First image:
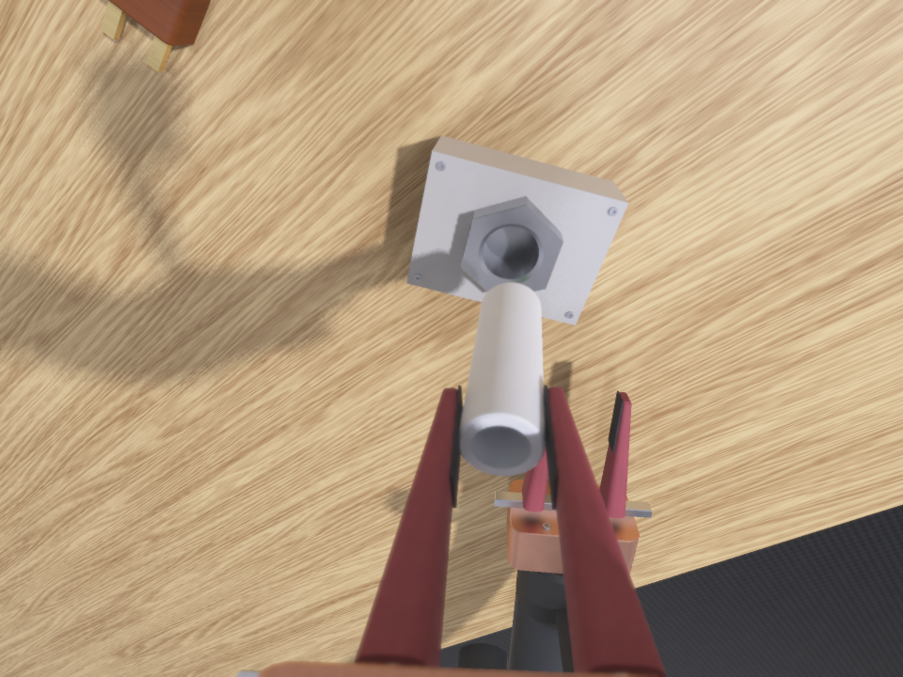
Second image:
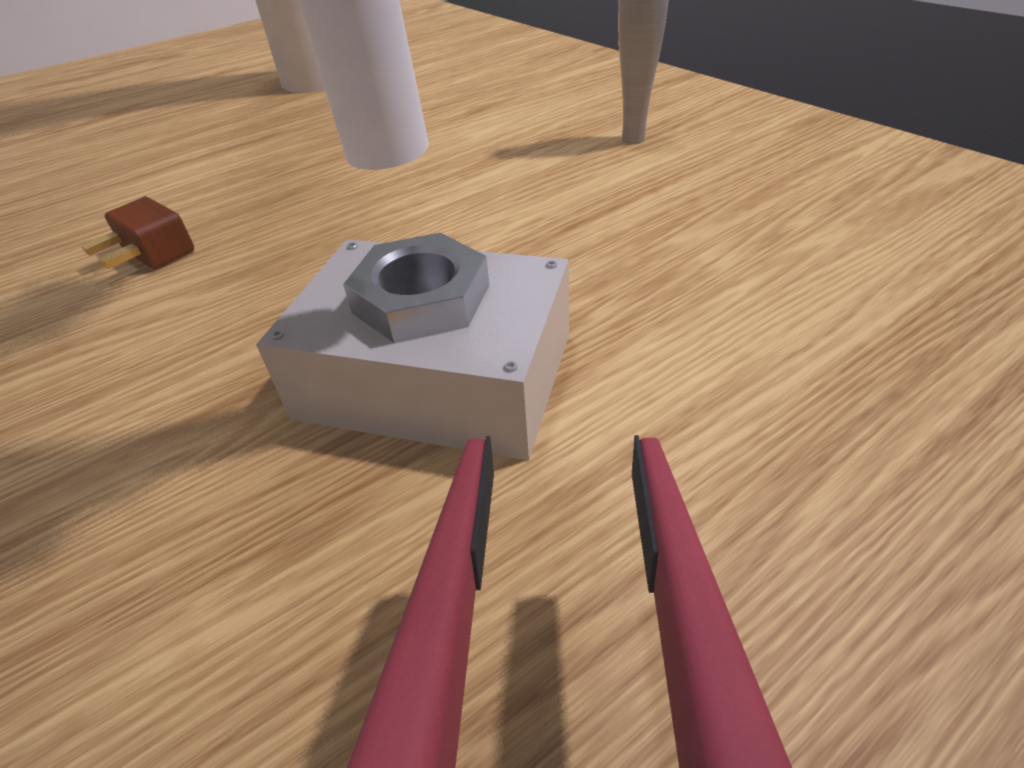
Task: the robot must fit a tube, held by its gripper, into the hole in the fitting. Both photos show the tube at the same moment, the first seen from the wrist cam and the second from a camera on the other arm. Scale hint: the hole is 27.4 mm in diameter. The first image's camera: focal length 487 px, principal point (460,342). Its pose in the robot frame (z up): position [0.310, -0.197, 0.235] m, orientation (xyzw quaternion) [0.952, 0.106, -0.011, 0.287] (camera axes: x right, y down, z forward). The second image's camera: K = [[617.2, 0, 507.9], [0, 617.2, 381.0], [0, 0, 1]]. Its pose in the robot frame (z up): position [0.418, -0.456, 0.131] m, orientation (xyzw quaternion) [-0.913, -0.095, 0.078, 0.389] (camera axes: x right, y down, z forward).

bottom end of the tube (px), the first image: (510,309)
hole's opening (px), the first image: (510,255)
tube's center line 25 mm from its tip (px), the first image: (508,343)
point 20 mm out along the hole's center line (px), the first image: (510,272)
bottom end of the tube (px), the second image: (387,150)
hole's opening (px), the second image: (415,268)
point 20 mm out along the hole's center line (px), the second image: (405,217)
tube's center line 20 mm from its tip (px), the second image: (369,79)
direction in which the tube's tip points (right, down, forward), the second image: [0.11, 0.71, 0.70]
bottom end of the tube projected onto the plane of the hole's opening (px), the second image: (413,277)
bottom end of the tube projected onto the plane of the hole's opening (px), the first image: (510,265)
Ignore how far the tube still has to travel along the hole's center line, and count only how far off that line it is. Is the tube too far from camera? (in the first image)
Yes
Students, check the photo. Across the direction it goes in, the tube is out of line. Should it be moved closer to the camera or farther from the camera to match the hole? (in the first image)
Closer
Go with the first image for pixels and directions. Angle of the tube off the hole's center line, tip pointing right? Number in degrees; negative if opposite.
2
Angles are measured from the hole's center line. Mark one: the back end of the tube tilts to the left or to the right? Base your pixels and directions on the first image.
left
